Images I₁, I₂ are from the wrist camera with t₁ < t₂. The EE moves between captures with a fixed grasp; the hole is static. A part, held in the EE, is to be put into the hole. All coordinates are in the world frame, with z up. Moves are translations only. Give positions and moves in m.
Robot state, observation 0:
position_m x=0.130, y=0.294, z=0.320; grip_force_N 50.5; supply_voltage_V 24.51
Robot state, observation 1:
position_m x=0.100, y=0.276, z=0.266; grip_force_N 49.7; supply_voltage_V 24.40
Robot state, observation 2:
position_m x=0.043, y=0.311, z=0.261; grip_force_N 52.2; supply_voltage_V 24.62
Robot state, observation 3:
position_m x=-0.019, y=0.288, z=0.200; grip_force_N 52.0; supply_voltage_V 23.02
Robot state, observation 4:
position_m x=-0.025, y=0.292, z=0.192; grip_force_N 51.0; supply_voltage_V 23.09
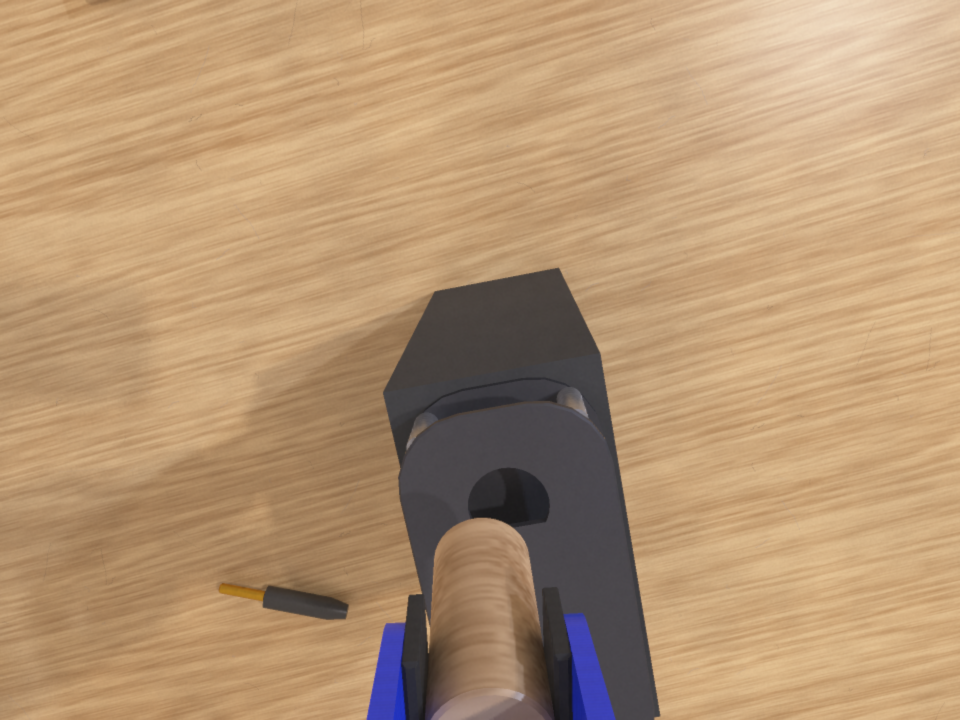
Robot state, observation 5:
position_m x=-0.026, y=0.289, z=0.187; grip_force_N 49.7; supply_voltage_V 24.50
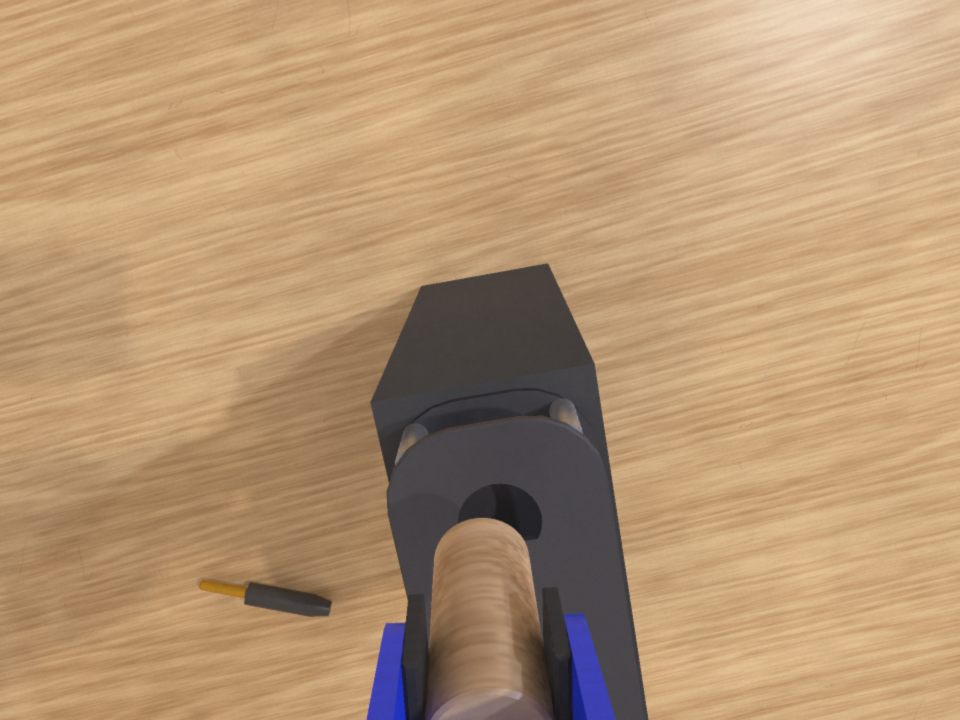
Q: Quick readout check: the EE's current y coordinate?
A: 0.289

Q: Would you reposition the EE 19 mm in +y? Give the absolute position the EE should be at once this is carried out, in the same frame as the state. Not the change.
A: x=-0.026, y=0.308, z=0.187

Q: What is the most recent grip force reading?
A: 49.7 N

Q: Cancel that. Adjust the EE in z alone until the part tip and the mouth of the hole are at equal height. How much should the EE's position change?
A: x=0.000, y=0.000, z=-0.019
